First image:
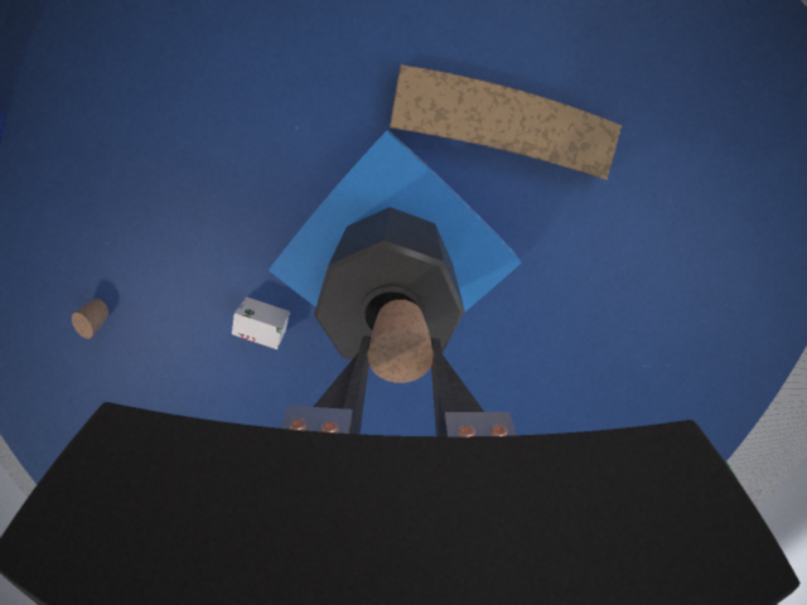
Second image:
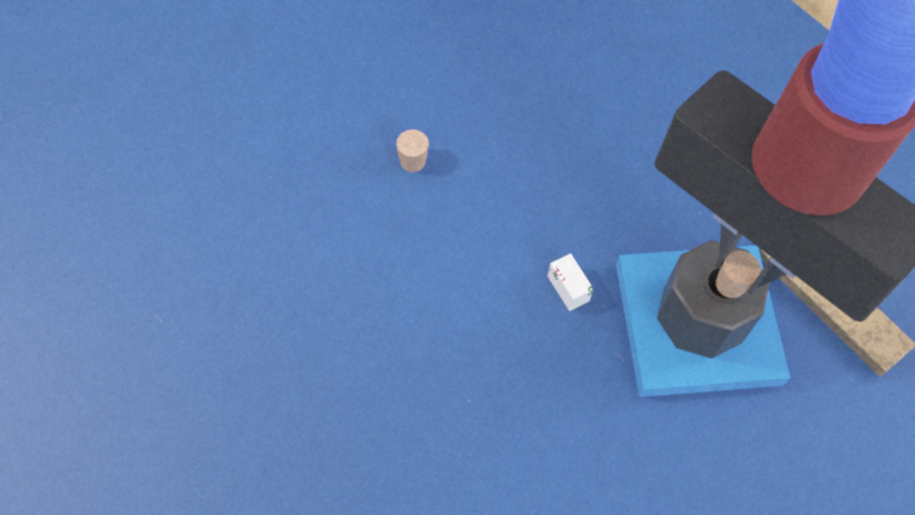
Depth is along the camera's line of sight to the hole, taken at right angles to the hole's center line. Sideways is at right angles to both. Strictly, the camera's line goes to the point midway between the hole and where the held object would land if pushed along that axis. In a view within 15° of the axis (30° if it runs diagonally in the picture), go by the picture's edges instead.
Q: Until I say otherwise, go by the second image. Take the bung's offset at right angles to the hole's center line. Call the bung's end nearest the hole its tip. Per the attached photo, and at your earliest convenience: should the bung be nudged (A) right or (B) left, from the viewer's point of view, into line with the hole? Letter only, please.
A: B

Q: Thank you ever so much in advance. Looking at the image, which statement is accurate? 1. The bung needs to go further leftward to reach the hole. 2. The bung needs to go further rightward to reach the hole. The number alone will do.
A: 1

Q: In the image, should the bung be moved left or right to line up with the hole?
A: Left
